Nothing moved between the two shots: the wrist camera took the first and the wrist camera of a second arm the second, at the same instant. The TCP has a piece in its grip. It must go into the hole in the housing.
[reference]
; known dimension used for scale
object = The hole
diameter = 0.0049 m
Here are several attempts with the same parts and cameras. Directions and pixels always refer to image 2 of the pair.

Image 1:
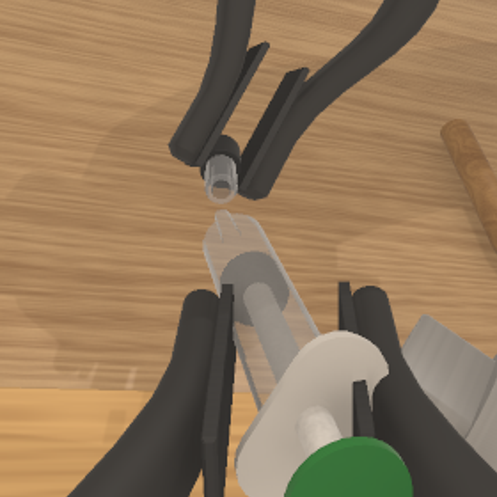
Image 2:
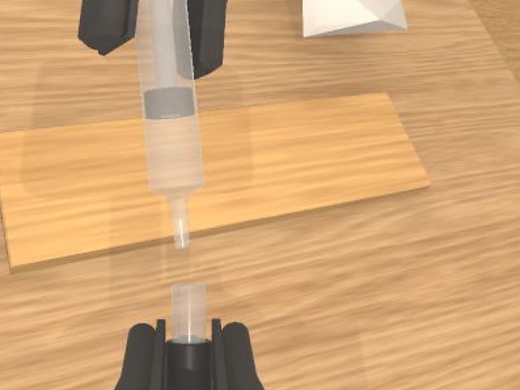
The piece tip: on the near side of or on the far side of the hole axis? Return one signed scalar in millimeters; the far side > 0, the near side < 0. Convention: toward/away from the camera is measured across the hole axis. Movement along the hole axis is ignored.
2

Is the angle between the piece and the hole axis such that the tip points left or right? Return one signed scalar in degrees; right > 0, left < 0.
6

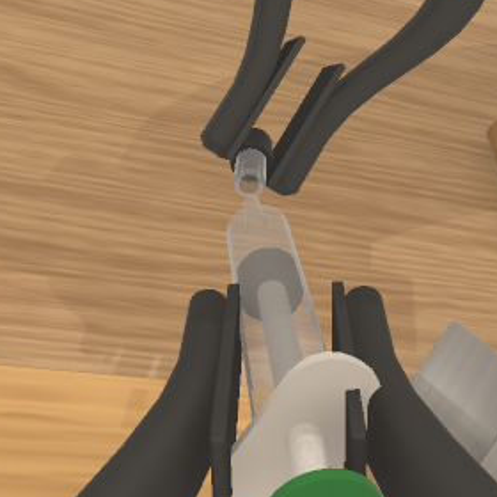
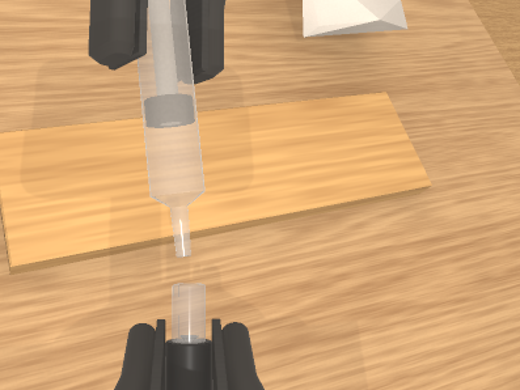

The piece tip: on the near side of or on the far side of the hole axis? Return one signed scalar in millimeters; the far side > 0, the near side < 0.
1

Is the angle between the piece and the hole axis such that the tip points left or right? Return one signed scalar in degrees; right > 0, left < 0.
6
